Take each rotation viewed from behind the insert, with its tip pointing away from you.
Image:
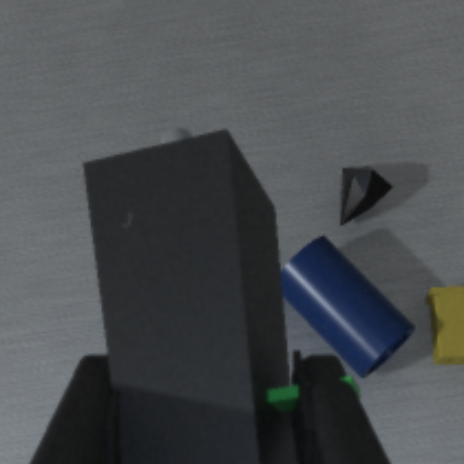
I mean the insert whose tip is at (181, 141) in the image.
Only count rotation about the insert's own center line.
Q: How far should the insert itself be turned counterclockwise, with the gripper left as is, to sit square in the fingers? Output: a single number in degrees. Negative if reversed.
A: -16.5

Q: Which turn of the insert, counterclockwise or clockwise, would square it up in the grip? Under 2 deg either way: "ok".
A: clockwise
